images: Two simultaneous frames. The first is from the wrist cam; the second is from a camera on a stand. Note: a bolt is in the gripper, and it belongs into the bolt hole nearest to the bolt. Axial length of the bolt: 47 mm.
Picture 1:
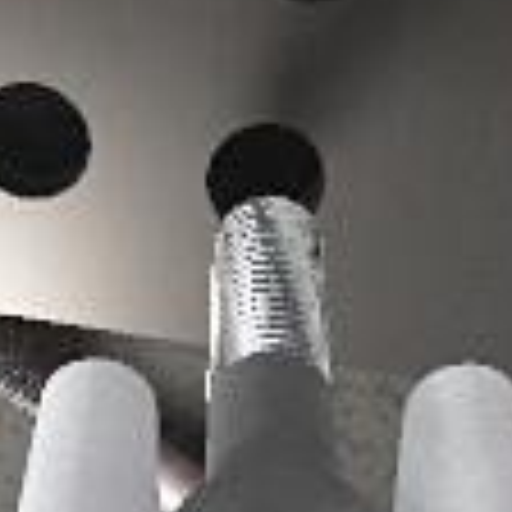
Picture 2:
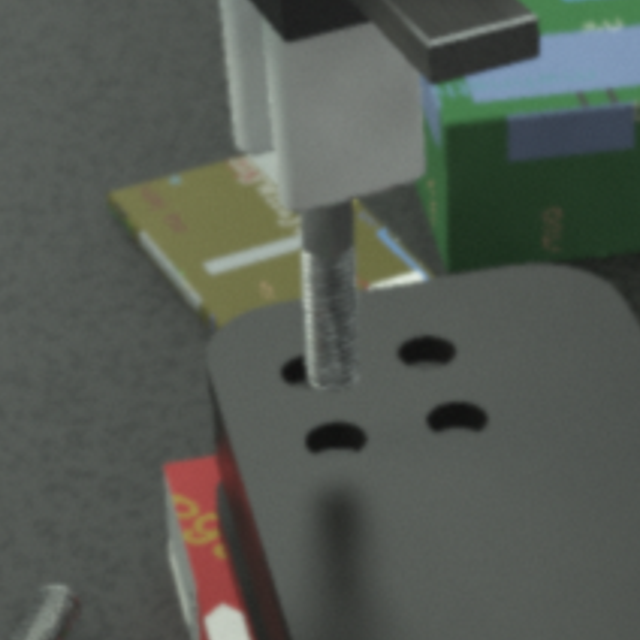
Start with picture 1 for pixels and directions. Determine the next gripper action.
It's lined up and straight, so slide it straight in.
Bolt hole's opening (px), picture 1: (265, 182)
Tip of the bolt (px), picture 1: (268, 243)
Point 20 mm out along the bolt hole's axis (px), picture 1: (268, 297)
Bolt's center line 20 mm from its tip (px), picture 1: (271, 380)
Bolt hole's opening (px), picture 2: (336, 440)
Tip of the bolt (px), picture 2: (333, 377)
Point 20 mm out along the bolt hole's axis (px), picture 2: (331, 328)
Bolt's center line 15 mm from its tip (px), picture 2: (330, 291)
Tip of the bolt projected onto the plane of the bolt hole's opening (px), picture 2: (336, 440)
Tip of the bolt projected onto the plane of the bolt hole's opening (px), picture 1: (266, 182)

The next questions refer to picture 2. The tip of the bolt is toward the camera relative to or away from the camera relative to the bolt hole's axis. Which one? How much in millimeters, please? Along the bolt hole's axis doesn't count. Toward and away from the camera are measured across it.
0.0 mm
